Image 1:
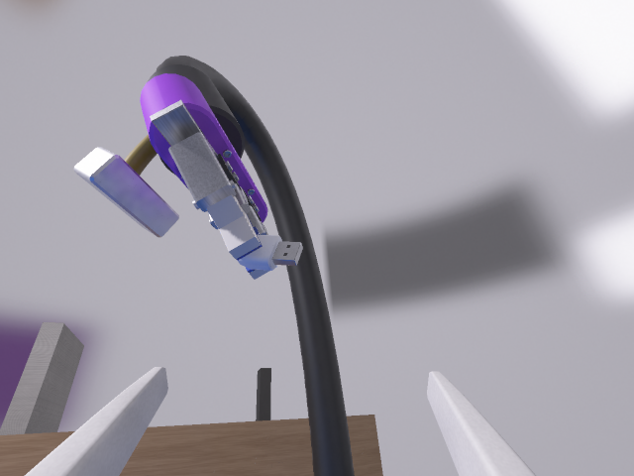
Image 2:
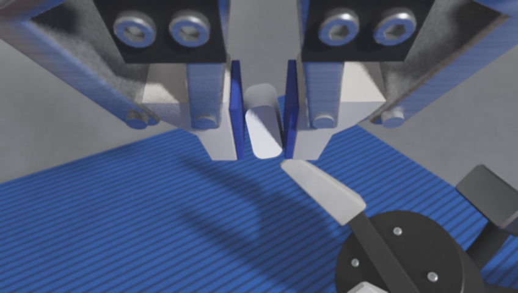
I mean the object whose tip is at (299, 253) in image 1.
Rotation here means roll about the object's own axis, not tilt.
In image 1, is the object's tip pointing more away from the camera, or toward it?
Toward
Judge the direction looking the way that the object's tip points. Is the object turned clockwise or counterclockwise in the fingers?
Counterclockwise
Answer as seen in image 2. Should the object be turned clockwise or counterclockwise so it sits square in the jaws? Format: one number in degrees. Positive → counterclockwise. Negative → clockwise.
-11.3
